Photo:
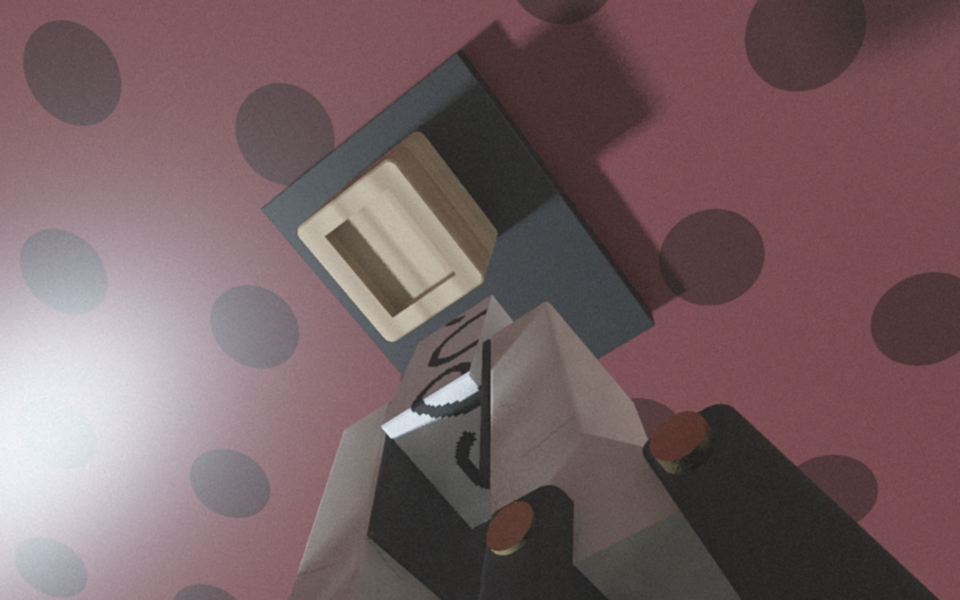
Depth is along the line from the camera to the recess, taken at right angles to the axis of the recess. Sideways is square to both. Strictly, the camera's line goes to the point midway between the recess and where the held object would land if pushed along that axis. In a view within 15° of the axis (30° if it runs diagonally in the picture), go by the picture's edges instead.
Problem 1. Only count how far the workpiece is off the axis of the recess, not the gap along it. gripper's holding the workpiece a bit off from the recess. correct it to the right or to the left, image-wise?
to the left
